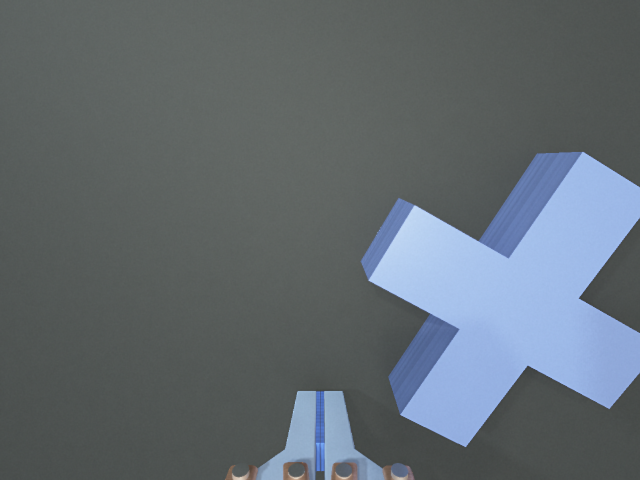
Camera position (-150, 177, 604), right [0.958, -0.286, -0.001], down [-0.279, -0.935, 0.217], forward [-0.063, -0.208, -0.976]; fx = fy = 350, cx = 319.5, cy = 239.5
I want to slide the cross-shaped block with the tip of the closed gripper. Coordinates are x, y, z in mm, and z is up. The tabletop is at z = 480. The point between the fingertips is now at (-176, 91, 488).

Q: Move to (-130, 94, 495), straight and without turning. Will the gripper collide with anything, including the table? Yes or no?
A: Yes
